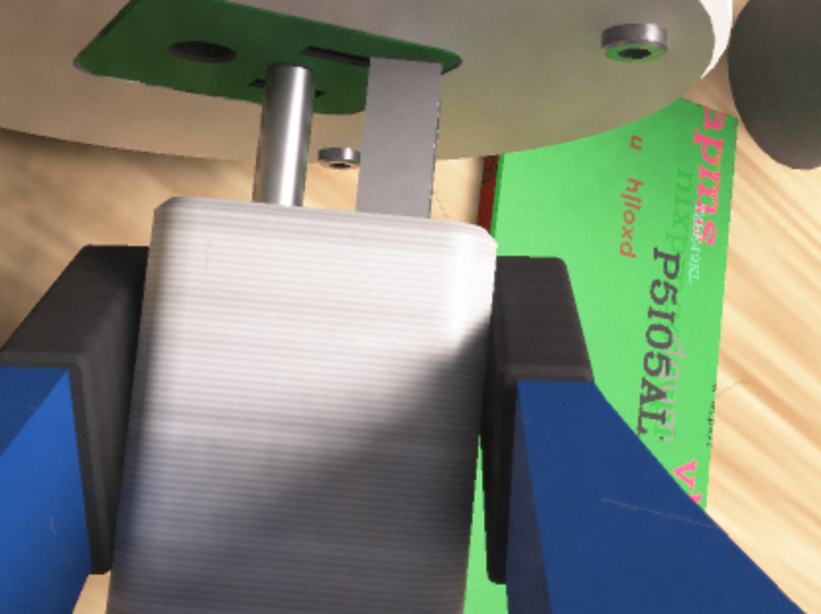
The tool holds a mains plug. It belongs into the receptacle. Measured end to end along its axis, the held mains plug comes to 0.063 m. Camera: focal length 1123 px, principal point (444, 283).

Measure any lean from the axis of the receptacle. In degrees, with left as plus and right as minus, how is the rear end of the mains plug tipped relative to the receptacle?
+3°
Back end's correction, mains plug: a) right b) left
a
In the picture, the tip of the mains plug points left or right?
right
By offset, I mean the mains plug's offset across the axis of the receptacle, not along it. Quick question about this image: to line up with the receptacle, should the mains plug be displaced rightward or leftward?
It should be displaced leftward.
